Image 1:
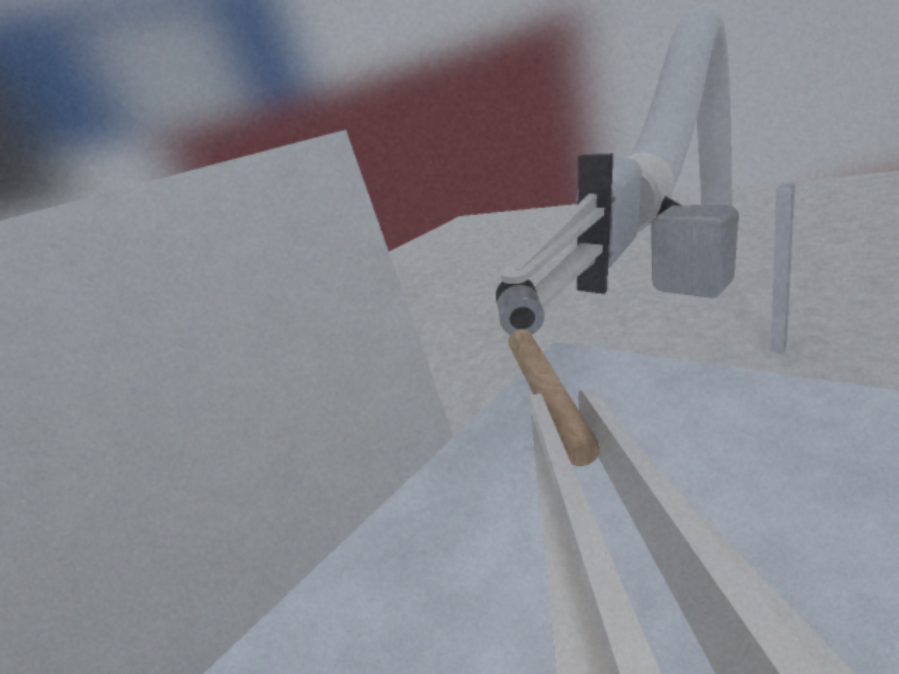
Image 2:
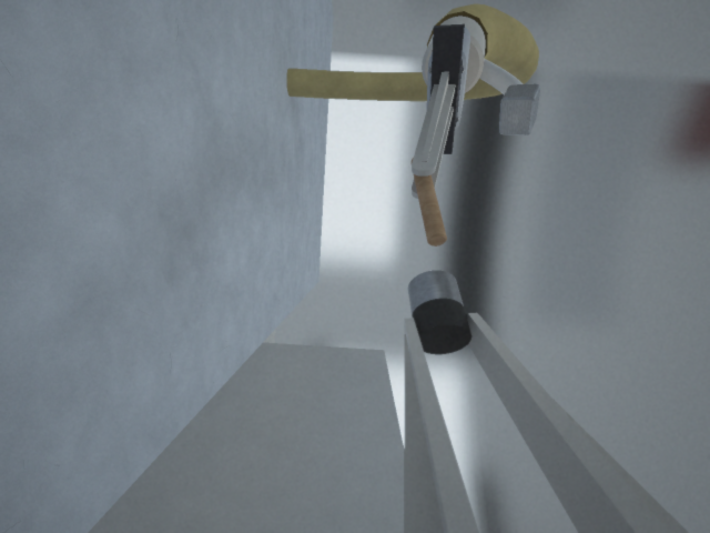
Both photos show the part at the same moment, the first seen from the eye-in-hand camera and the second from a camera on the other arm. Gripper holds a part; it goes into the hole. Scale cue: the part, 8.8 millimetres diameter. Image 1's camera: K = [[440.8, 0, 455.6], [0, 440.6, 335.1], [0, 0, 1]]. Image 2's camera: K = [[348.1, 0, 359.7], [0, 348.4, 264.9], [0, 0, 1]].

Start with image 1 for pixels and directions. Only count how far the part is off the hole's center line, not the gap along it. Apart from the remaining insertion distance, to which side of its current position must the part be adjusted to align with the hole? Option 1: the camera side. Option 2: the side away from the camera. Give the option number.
2

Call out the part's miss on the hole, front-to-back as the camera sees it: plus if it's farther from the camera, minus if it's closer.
-8 mm

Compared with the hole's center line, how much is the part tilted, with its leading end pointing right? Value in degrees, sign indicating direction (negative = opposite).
-8.6

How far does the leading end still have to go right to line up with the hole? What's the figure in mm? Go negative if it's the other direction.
+3

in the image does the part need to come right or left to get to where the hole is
right

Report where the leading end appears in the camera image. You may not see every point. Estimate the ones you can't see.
(519, 339)

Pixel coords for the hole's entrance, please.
(522, 318)

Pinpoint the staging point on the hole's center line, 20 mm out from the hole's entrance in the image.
(529, 342)

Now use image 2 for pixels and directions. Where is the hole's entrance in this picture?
(431, 286)

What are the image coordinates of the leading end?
(437, 241)

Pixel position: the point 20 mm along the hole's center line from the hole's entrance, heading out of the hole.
(424, 250)

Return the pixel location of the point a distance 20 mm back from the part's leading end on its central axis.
(430, 209)

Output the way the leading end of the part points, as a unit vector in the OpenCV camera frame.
[0.05, 0.82, -0.57]

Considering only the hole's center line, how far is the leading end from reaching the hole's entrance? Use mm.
29 mm

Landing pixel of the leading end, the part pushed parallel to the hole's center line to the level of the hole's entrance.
(450, 291)

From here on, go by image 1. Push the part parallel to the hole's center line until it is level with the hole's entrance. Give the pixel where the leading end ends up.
(511, 303)

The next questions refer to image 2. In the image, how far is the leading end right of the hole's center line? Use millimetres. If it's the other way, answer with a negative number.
+6

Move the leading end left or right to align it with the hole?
Left
